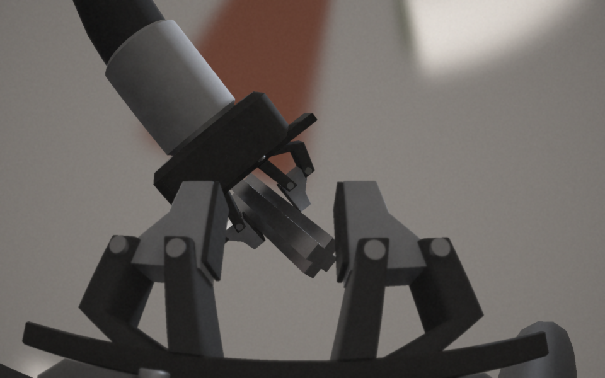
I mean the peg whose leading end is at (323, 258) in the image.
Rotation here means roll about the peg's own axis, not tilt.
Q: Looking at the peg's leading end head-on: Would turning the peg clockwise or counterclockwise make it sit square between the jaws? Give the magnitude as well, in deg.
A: 7° clockwise
